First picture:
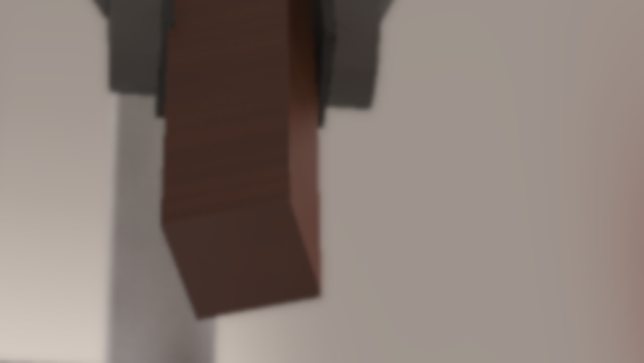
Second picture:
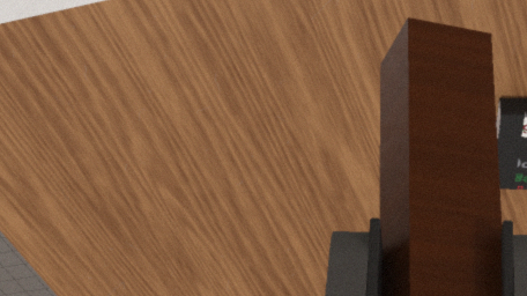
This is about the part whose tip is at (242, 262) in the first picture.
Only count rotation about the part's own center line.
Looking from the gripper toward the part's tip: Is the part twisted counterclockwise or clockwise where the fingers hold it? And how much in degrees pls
Clockwise, 20°
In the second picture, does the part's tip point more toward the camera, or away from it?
Away
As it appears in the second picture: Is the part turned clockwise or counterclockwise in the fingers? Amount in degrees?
Clockwise, 20°
